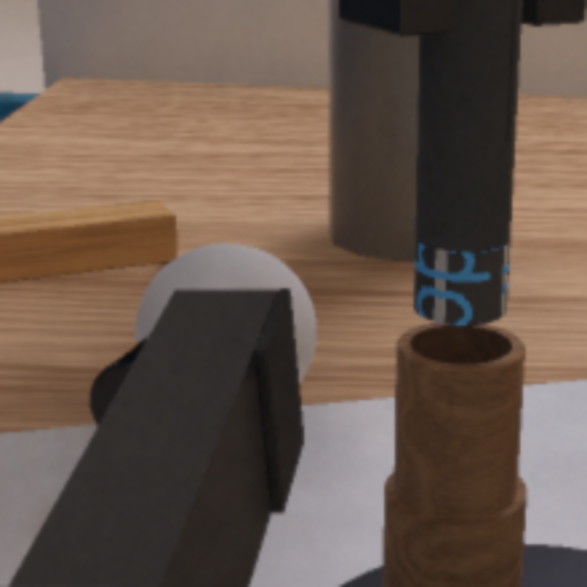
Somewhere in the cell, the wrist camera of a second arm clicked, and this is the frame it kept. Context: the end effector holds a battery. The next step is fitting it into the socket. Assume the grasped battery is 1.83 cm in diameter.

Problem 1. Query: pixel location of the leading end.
(460, 309)
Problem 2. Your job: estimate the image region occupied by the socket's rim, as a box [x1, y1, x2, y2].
[410, 325, 512, 364]
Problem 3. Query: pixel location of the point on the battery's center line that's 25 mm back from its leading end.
(464, 186)
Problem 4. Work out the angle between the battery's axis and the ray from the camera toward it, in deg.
69
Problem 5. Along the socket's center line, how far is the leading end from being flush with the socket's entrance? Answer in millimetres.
6.9 mm
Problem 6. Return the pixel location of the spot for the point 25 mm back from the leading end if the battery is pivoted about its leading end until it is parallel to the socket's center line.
(464, 186)
